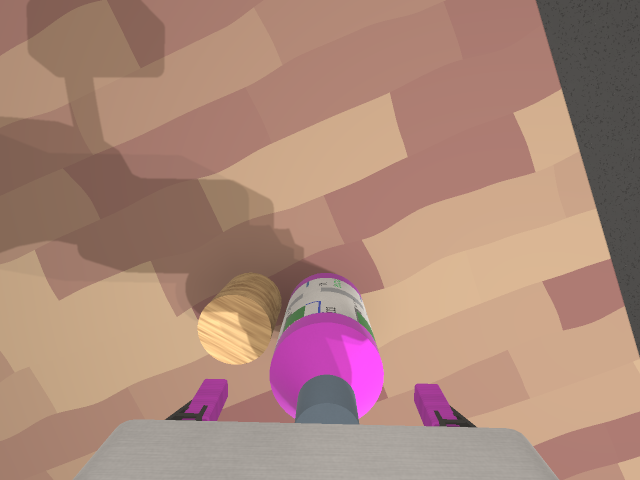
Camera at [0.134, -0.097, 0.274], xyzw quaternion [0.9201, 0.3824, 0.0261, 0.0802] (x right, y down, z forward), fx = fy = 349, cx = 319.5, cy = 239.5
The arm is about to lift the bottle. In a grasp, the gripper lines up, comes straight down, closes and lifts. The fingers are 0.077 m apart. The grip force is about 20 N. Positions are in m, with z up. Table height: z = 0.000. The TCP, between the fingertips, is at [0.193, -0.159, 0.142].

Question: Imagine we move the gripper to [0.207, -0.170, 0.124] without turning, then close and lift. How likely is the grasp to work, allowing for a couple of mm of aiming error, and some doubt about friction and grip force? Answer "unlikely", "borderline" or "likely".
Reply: likely

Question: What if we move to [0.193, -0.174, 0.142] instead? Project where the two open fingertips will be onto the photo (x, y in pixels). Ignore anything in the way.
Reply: [204, 411] and [387, 415]

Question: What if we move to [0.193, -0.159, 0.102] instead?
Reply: [248, 344] and [394, 347]

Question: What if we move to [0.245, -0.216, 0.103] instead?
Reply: [246, 474] and [383, 477]

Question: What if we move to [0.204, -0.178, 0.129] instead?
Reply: [225, 413] and [392, 417]
